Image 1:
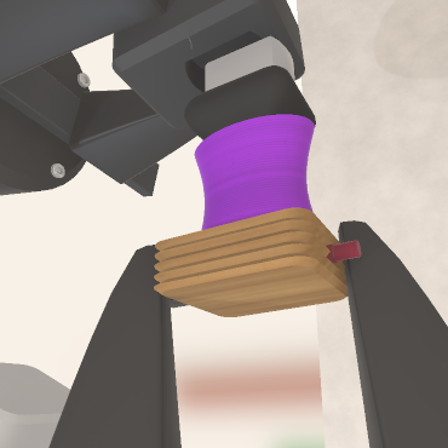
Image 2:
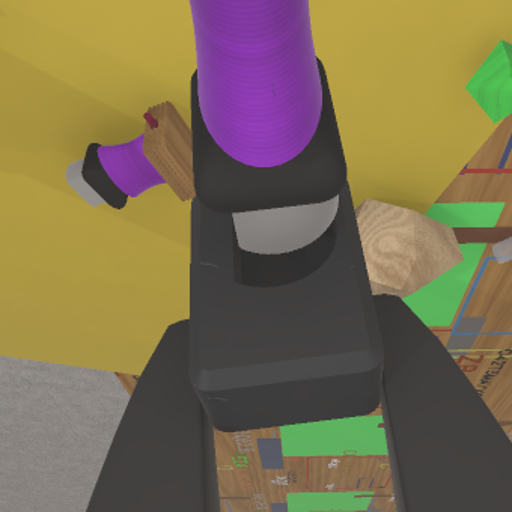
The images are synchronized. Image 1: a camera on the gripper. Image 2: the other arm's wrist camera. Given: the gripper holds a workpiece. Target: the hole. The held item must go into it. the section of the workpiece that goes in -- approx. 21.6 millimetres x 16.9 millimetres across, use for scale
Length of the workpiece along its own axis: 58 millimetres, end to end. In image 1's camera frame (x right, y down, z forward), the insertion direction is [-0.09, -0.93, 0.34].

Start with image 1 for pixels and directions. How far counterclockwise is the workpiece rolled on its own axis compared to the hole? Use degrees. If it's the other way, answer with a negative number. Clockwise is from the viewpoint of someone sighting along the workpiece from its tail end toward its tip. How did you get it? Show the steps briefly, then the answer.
Across its tip, its midline runs from [214, 81] to [287, 51]
Matched to the hole, that would run from [213, 80] to [287, 51]
So it's rolled about 1° counterclockwise
Answer: 1

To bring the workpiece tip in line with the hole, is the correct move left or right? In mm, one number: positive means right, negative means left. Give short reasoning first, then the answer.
Tip at [249, 66], hole at [229, 66]
Gap along the axis ≈ 1.8 mm
Pushed straight in, it lands at [248, 61]
Its miss has a component of 19.8 px right
Scale that way ≈ 4.05 px/mm
Offset = 19.8 / 4.05 = 4.9 mm
Answer: -4.9

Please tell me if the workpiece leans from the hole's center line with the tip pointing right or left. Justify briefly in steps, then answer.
Tip at [249, 66]
50 mm back along its center line: [256, 258]
If it were straight, that would be at [267, 252]
The difference has a component of 10.9 px left
At about 4.78 px/mm, that's 10.9 / 4.78 = 2.3 mm
Its tail end leans asin(2.3 / 50) = 3° that way, so its tip points right
Answer: right

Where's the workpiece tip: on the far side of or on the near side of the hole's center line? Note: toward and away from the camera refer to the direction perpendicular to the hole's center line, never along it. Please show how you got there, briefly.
Image 1: tip at [249, 66], hole at [229, 66]
Image 2: tip at [273, 205], hole at [270, 235]
Let g be the gap along the axis, d the offset away from image 1's camera, and s the offset to the right in image 1
s ≈ 4.9 mm
In image 1 it looks 0.4 mm out along the axis: 0.68 g + 0.73 d - 0.02 s = 0.4
In image 2 it looks 4.7 mm out along the axis: 0.71 g - 0.33 d + 0.62 s = 4.7
Solving: g = 1.9 mm, d = -1.0 mm
Answer: near side

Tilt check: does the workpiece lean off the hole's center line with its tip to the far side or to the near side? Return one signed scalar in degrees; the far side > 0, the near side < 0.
-4

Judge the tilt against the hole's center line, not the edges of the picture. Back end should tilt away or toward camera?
toward
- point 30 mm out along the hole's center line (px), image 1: [237, 168]
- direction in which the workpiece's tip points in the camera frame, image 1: [-0.04, -0.96, 0.29]
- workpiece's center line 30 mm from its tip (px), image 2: [251, 23]
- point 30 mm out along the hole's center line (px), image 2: [237, 53]
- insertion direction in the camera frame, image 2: [0.08, 0.53, 0.84]
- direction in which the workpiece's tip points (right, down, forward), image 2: [0.04, 0.48, 0.88]
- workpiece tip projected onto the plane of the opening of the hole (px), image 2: [274, 213]

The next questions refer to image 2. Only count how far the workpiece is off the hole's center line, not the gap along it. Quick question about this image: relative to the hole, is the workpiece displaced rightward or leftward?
It's displaced rightward.
